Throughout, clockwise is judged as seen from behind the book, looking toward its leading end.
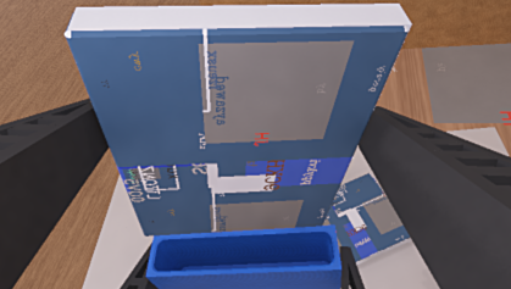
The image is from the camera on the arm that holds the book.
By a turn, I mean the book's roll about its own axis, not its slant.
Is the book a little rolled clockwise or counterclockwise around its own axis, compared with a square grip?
Counterclockwise
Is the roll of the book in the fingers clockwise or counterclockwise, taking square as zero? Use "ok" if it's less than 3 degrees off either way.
Counterclockwise
